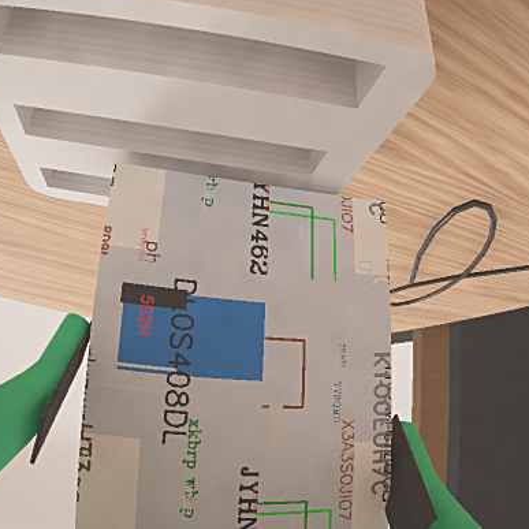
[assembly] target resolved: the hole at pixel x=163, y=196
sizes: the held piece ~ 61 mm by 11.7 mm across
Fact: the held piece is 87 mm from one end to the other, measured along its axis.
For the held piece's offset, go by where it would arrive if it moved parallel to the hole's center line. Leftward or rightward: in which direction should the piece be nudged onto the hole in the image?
Leftward
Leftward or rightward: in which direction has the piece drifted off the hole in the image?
Rightward
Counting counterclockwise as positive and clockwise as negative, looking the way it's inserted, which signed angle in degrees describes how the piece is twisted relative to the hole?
-5°
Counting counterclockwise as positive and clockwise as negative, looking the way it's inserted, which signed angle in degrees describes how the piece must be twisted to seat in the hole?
5°
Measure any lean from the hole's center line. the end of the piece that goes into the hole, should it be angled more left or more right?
right
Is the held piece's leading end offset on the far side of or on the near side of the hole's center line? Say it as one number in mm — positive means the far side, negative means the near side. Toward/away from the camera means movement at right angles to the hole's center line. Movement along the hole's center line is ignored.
-13.9
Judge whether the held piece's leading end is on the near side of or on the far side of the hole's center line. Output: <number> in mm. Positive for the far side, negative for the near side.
-13.9
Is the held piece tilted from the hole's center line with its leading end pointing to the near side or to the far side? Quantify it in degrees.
0°
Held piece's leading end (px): [251, 193]
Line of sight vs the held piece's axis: 67°
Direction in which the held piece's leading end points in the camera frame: [0.05, -0.89, 0.45]
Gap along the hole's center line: 2.5 mm
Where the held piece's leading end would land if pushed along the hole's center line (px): [252, 183]
